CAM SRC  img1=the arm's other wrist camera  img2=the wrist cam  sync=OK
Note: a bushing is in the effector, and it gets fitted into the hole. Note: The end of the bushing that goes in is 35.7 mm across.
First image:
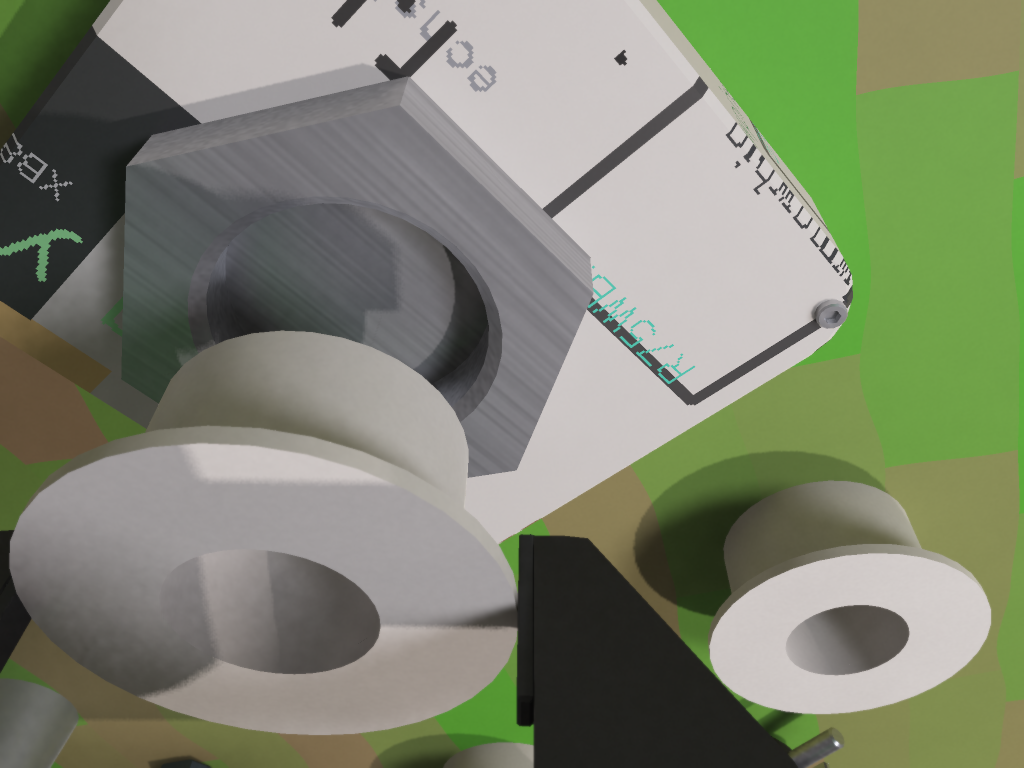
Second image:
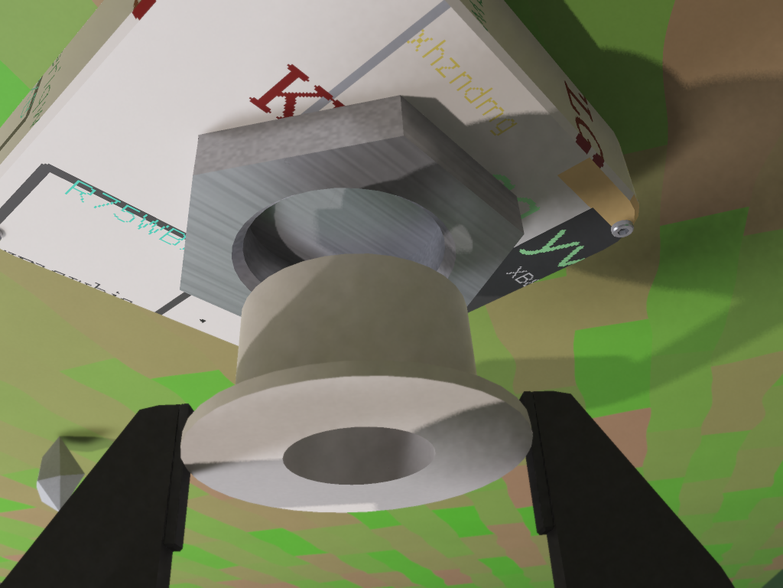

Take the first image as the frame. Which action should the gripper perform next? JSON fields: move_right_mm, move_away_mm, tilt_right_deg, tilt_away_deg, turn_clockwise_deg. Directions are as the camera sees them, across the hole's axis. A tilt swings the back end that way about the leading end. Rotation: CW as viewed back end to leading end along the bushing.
{"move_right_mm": -0.1, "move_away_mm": -5.2, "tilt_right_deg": 0, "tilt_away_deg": -2, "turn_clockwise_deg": 0}
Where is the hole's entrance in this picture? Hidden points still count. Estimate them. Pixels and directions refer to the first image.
[346, 338]
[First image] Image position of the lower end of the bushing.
[315, 451]
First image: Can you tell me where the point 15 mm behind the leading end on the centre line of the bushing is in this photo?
[287, 555]
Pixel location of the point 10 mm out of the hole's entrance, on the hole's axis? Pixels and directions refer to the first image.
[332, 388]
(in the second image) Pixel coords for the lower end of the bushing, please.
[355, 323]
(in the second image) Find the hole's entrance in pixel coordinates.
[345, 263]
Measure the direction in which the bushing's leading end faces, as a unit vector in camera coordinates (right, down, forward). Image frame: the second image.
[-0.06, -0.82, 0.58]
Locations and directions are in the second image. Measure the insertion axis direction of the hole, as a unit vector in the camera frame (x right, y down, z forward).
[-0.05, -0.84, 0.54]
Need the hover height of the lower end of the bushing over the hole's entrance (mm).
16
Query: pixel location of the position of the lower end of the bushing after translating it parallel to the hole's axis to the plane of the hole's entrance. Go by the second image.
[353, 246]
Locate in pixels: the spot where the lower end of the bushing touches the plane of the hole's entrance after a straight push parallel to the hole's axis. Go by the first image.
[338, 369]
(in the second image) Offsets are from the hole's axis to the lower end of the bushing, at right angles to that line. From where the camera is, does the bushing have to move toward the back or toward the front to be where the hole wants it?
back
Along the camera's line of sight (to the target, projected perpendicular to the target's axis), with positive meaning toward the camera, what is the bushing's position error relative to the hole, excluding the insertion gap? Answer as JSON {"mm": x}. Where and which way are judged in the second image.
{"mm": 5}
